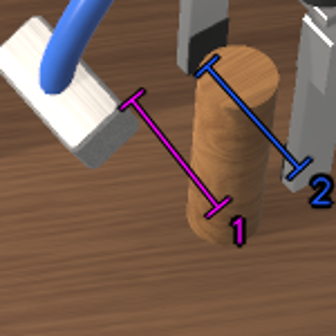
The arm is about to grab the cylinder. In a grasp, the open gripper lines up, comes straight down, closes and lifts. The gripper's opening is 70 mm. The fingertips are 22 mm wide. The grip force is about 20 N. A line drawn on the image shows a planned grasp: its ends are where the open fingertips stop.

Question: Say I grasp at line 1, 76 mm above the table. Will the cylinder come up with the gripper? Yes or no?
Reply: No
